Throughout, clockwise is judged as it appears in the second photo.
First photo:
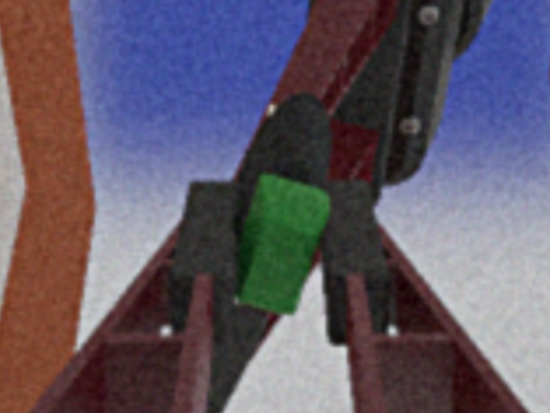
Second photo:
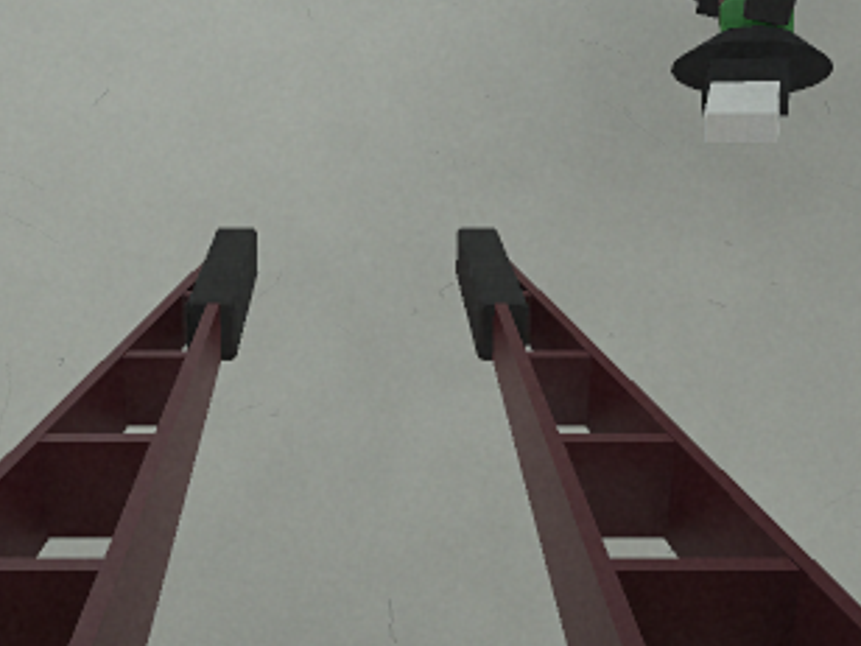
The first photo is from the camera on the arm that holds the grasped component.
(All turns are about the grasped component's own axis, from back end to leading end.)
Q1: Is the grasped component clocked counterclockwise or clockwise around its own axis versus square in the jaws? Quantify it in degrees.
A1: Counterclockwise, 17°
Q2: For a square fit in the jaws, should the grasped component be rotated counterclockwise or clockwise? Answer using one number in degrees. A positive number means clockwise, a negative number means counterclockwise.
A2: 17
